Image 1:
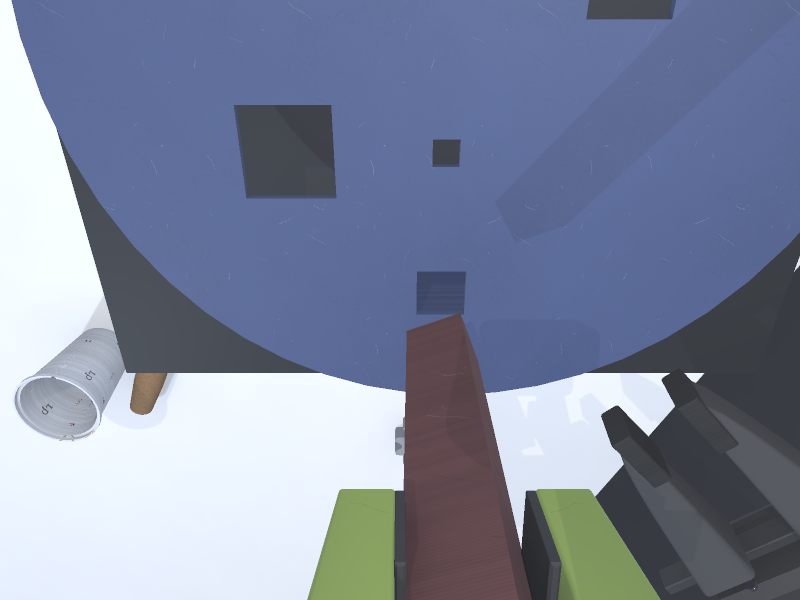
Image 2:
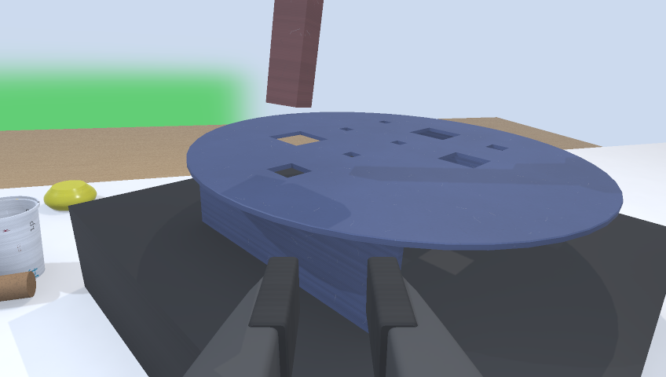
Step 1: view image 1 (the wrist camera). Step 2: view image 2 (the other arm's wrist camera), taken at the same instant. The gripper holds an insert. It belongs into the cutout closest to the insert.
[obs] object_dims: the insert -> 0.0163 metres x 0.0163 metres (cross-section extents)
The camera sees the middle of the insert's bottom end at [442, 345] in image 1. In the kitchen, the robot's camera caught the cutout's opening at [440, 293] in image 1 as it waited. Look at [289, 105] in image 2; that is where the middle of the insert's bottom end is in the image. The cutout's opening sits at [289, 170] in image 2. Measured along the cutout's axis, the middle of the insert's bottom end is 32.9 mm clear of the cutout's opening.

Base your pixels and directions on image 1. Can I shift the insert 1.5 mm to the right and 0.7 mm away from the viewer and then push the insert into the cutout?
No. Tilt the insert's back end 8 deg away from the viewer, pivoting on its tip. Roll it 21 deg clockwise, as seen from its back end. Then make that move, and push it straight in.
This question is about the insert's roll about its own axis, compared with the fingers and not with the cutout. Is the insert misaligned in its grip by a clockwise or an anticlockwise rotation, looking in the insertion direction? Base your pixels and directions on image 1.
Anticlockwise
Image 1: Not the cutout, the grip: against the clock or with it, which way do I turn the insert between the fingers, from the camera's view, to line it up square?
with
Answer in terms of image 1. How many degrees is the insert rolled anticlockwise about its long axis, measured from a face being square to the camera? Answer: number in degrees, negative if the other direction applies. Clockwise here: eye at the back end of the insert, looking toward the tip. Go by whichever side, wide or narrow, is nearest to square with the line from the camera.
13
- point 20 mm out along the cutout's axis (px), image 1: [444, 324]
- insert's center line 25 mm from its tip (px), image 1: [447, 390]
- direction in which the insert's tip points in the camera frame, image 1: [0.02, -0.37, 0.93]
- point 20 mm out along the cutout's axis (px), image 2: [290, 131]
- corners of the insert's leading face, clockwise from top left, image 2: [265, 102], [282, 102], [311, 107], [296, 107]
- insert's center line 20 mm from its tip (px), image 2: [293, 62]
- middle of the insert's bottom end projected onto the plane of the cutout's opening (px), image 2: [288, 169]
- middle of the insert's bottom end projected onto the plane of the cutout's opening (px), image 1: [436, 292]
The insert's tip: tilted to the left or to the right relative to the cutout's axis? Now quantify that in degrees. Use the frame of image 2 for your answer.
5 deg left
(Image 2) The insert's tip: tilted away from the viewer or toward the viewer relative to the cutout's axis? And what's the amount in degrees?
6 deg toward
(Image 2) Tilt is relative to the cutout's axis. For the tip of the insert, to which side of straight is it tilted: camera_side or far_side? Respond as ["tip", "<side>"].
["tip", "camera_side"]
